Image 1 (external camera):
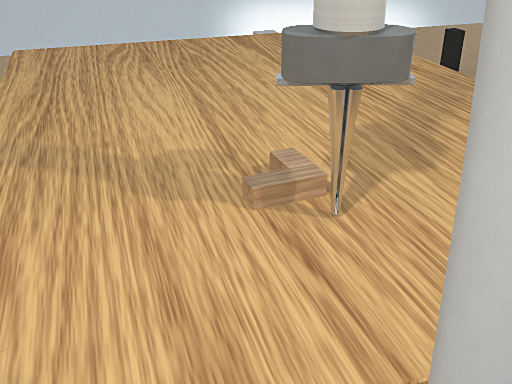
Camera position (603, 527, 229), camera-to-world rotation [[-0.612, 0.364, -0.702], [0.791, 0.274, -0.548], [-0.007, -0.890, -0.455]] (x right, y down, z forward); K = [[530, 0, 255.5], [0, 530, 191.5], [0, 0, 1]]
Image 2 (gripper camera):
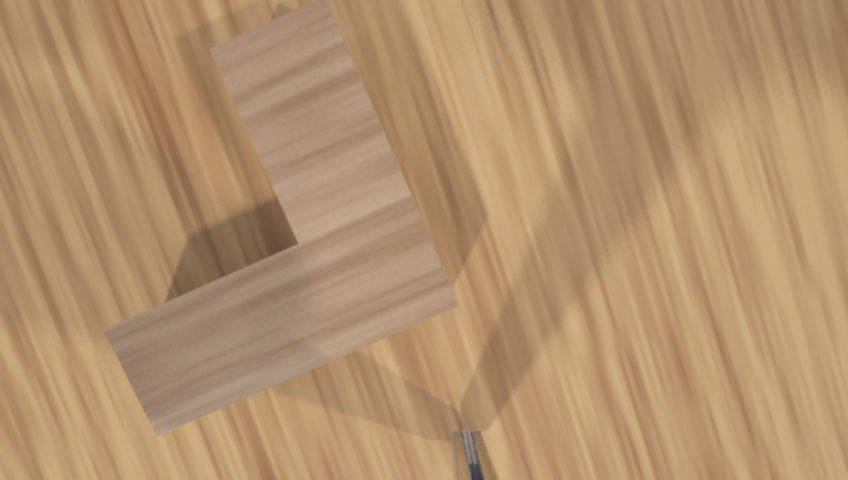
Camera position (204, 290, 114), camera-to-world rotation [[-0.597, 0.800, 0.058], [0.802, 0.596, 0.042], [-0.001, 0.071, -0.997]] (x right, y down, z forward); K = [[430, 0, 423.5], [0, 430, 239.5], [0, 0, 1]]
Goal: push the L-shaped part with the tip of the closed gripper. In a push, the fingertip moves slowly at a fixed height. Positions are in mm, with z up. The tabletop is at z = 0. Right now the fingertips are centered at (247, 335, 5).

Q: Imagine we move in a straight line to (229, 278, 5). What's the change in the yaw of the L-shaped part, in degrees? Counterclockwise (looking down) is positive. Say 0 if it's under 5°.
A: 0

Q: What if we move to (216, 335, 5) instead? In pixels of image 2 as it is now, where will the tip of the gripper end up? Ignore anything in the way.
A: (538, 350)
